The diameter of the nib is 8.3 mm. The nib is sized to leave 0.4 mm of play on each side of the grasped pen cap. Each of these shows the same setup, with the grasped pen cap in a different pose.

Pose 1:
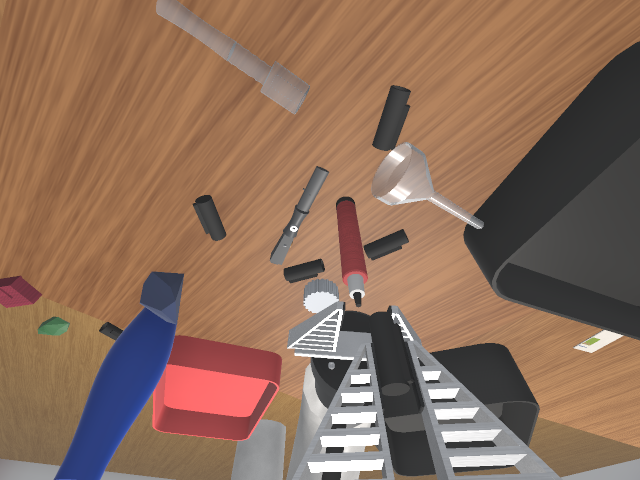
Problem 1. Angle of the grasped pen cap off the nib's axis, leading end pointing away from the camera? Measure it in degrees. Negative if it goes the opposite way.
0
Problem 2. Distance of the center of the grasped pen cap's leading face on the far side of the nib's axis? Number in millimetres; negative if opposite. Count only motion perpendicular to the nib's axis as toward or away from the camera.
5
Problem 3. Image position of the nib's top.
[358, 305]

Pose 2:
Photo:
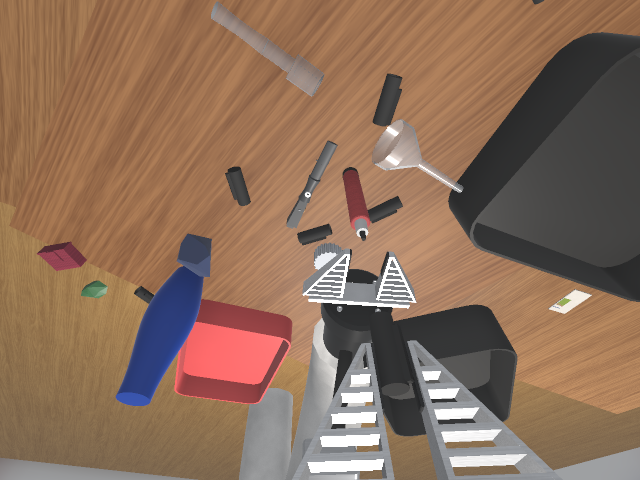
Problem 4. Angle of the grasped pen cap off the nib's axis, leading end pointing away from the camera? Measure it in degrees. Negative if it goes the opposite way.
0
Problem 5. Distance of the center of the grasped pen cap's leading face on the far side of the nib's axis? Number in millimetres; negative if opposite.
0
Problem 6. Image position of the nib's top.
[363, 239]
